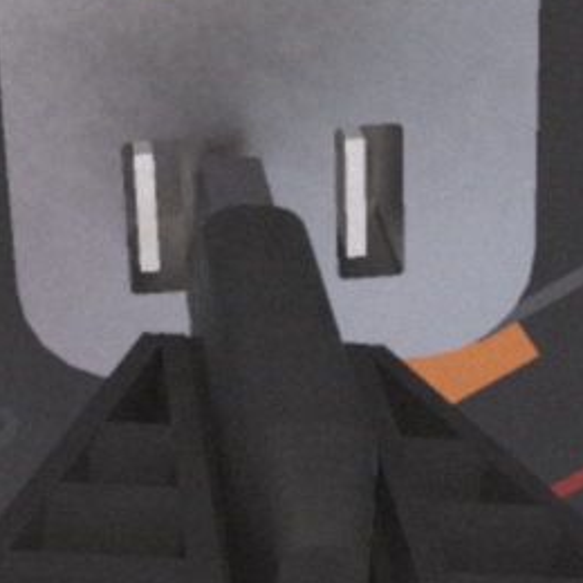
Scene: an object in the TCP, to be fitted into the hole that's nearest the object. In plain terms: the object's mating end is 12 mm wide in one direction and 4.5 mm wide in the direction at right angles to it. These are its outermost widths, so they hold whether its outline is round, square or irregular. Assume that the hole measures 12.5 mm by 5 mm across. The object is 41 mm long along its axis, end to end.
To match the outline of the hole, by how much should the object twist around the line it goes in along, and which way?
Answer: Anticlockwise, 7°.
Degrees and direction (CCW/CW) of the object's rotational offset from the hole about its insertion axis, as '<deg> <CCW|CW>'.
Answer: 7 CW
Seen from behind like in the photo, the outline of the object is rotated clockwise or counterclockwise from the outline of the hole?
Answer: clockwise
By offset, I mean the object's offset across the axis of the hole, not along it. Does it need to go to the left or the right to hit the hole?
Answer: left
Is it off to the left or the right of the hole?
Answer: right
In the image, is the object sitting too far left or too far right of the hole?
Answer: Right
